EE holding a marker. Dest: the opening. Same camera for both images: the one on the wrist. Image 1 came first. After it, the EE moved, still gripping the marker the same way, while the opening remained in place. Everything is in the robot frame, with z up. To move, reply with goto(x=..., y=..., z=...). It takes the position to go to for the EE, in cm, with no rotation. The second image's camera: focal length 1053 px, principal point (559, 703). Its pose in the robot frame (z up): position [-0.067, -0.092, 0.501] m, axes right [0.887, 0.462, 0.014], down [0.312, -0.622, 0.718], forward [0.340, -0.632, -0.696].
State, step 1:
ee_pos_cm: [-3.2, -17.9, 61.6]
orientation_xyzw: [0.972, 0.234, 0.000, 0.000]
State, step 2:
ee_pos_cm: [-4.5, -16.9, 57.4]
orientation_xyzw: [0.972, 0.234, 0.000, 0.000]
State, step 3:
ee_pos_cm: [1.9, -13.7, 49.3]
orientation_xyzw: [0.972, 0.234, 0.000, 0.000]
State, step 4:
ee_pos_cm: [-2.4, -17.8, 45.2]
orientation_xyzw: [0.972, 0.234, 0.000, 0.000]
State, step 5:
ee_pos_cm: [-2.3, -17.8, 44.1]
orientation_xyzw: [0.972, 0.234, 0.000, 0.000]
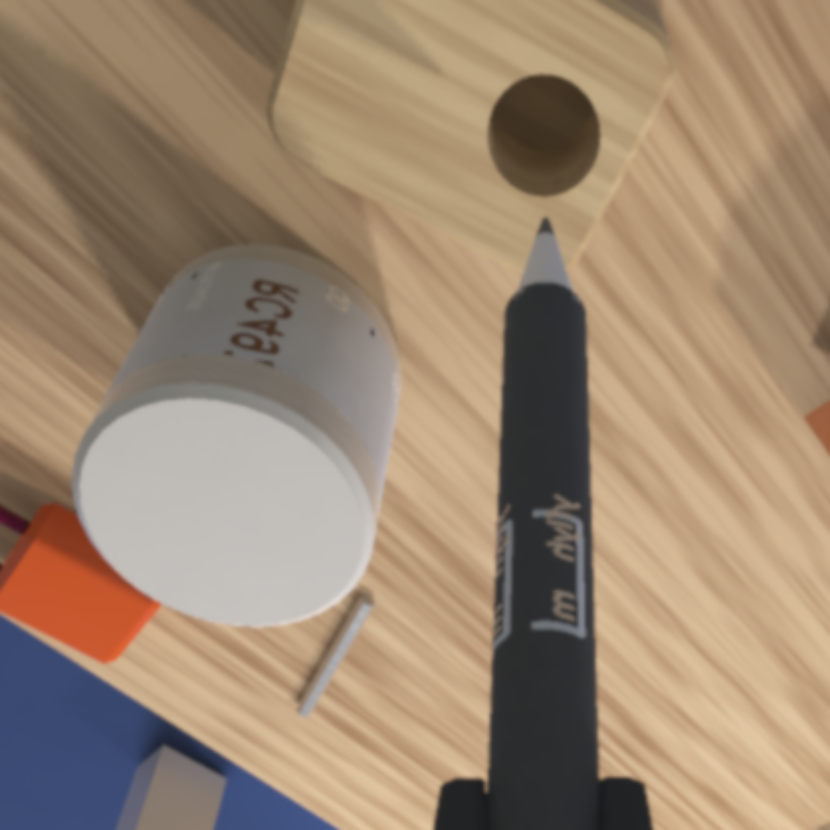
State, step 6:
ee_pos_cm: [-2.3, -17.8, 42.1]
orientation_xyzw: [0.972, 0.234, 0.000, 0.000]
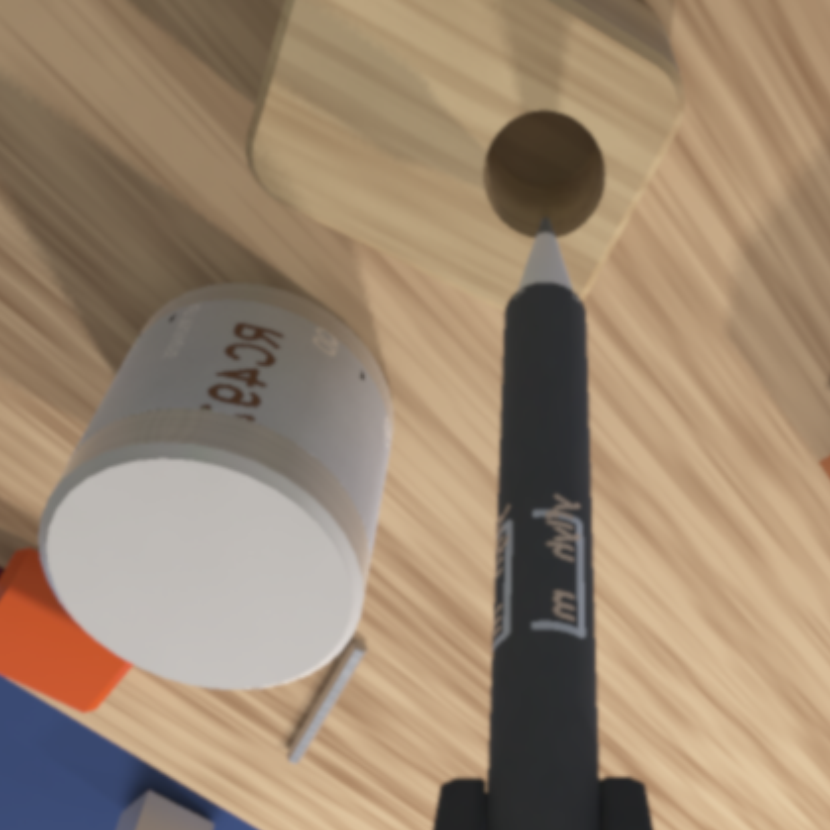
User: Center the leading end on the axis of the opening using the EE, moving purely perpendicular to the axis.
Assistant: goto(x=-2.6, y=-17.2, z=42.1)
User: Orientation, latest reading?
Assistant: [0.972, 0.234, 0.000, 0.000]
